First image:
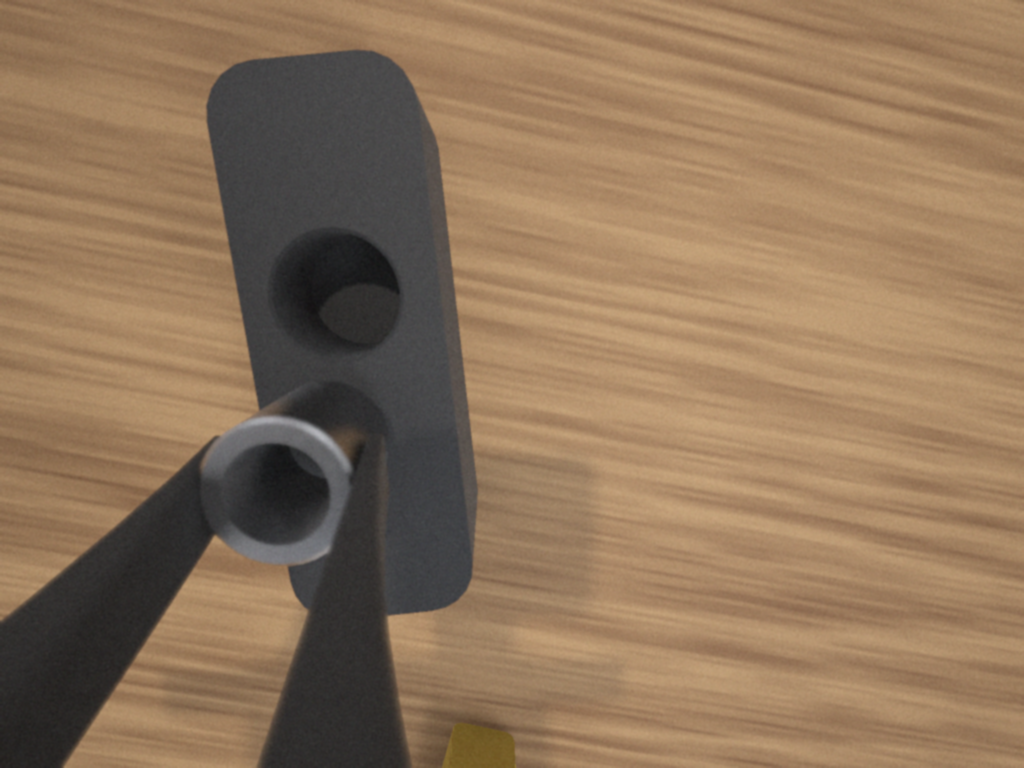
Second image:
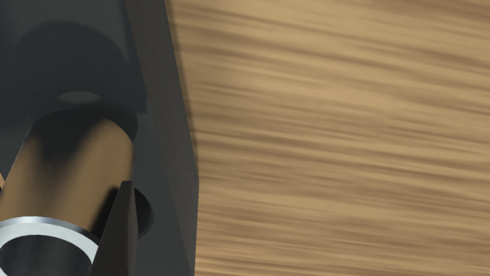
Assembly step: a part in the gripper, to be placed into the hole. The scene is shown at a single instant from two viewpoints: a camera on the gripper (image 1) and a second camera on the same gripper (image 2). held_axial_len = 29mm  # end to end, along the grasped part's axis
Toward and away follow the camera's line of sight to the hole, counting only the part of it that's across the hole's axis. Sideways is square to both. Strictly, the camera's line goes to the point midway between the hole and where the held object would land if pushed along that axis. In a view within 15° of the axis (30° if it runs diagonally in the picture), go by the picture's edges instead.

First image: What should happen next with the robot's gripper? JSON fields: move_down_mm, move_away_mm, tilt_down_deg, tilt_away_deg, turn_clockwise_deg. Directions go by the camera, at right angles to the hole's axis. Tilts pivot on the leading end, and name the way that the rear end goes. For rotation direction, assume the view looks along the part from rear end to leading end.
{"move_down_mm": -22.2, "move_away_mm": -14.3, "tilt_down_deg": 0, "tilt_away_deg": 0, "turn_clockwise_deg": 0}
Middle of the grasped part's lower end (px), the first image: (329, 439)
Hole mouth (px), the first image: (335, 296)
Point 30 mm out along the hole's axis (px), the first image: (282, 306)
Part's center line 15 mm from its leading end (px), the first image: (305, 464)
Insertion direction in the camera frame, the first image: [-0.03, -0.19, 0.98]
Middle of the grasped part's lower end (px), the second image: (81, 152)
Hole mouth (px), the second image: (102, 213)
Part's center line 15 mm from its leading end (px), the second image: (64, 205)
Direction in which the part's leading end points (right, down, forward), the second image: [-0.03, -0.64, 0.77]
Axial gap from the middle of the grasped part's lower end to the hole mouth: 7.0 mm
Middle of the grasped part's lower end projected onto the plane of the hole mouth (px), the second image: (87, 131)
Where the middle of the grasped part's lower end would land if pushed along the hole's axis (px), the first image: (338, 429)
